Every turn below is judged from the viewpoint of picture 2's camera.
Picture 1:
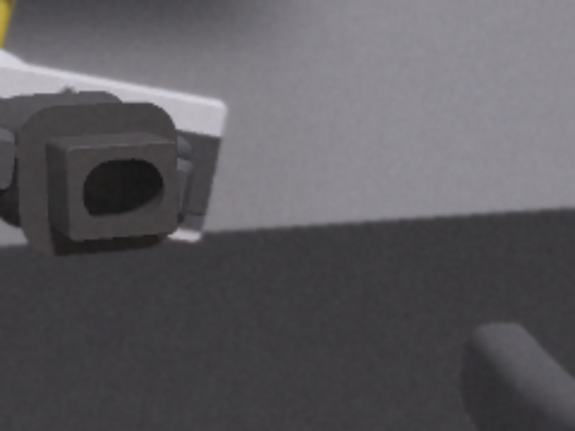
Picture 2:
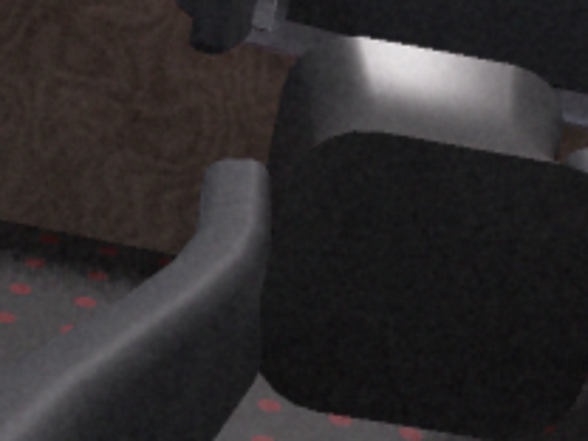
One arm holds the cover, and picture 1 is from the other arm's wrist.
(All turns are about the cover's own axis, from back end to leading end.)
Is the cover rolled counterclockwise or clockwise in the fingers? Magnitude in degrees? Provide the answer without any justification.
13 degrees clockwise

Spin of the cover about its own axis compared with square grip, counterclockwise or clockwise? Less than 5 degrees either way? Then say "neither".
clockwise
